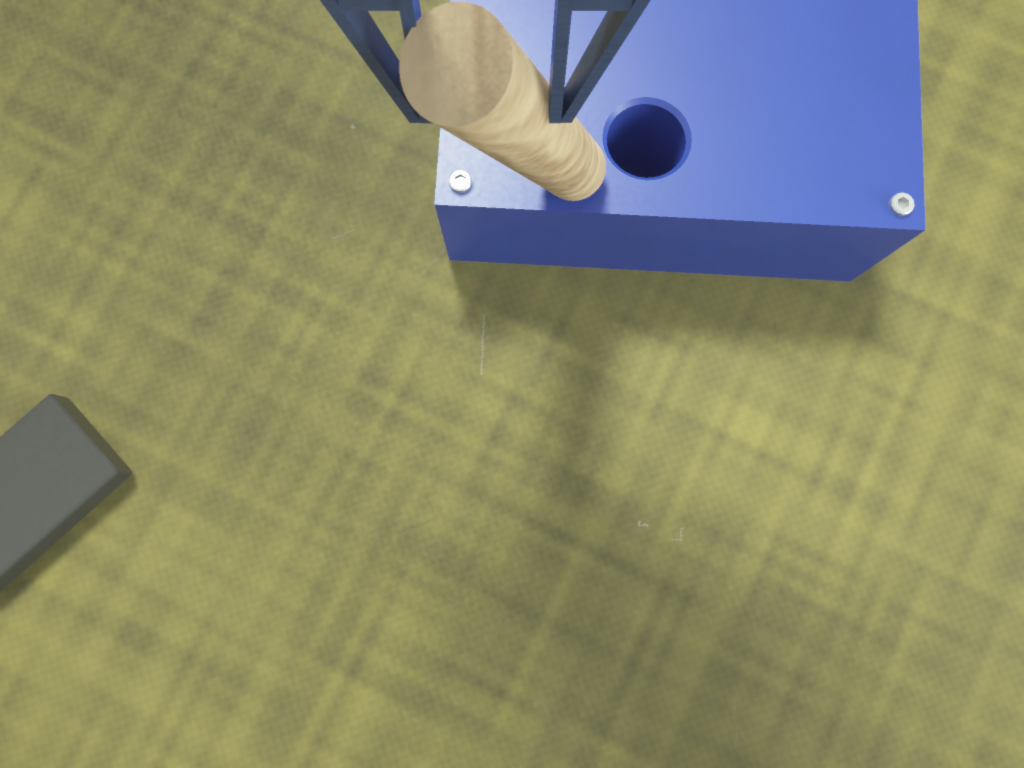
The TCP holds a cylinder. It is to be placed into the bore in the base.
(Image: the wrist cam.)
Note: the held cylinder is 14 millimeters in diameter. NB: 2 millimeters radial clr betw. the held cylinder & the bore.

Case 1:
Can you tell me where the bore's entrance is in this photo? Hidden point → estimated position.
(647, 138)

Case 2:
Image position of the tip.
(574, 168)

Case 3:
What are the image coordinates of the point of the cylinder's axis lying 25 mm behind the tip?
(551, 148)

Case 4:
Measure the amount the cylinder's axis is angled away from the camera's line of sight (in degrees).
13.1

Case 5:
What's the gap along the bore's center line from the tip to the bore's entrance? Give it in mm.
4 mm

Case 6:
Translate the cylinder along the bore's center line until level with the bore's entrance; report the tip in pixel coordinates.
(572, 176)

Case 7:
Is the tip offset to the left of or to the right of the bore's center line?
left

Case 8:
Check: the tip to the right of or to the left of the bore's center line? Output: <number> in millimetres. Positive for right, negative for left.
-14

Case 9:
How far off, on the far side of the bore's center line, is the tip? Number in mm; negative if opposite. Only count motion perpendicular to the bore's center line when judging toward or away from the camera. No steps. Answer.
-13

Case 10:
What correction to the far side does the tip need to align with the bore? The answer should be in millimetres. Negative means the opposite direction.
13

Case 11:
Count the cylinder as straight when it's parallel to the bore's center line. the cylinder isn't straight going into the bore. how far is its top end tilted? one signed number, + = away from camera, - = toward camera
-19.9°

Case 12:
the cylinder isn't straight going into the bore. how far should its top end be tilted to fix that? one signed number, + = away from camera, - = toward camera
+19.9°

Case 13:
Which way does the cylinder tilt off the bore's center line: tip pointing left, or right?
right

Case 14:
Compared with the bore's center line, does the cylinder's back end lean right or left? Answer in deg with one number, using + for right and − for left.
-9.5

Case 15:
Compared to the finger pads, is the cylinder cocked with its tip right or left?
right
